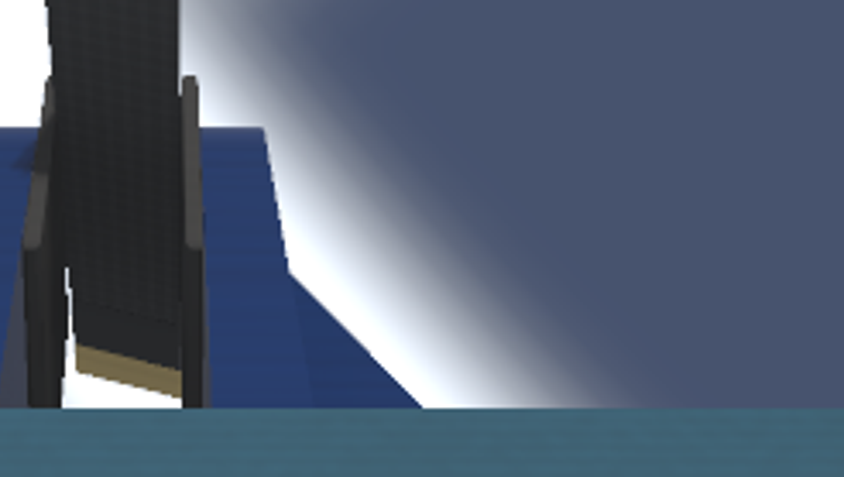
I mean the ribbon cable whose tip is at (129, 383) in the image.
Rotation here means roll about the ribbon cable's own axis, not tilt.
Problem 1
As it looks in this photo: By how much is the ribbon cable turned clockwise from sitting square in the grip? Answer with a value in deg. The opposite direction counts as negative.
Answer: 16.6

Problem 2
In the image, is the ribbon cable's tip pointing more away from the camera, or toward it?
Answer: away
